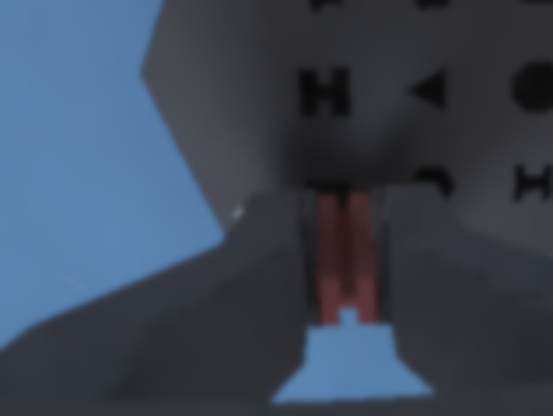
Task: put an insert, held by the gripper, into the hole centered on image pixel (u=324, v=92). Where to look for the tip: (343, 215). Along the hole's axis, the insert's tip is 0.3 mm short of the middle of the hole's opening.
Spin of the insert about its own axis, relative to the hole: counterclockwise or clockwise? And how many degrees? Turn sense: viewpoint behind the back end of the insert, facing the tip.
1 degree counterclockwise
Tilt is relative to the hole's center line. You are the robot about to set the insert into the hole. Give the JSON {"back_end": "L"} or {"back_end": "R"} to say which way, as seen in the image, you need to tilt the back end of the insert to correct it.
{"back_end": "L"}
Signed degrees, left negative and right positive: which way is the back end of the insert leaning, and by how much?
+2°
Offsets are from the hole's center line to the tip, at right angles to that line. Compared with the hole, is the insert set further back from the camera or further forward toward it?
Further back
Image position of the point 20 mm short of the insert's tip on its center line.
(346, 264)
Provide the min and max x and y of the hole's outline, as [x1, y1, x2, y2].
[297, 66, 351, 117]
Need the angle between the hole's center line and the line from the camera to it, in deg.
17
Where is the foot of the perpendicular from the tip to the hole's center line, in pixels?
(324, 93)
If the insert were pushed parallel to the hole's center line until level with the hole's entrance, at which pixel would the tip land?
(343, 214)
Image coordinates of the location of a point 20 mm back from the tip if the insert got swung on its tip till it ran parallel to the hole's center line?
(341, 264)
